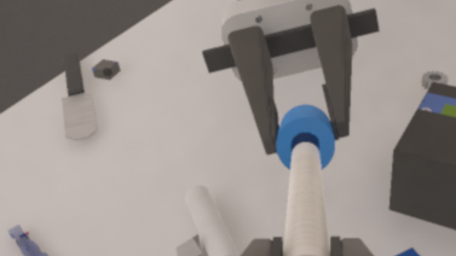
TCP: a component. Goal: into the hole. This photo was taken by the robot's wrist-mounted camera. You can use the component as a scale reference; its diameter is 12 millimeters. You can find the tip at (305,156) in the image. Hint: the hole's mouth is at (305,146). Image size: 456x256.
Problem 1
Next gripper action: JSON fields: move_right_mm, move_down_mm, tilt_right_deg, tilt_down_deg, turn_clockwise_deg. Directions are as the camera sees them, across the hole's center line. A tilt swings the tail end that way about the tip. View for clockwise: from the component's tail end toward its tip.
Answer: {"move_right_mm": 0.0, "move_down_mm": 0.0, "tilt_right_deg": 0, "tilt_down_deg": 0, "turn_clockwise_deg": 0}
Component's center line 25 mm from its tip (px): (305,172)
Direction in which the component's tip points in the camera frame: [0.00, -0.23, 0.97]
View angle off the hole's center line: 13 deg
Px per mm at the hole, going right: 2.2
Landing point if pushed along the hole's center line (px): (305,146)
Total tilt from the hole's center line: 0 deg
